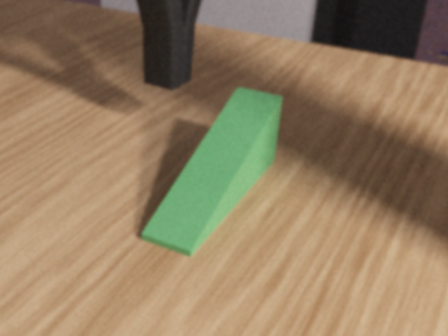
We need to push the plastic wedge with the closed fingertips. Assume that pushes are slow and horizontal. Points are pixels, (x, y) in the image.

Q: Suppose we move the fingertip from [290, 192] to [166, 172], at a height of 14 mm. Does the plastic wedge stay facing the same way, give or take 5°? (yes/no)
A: no
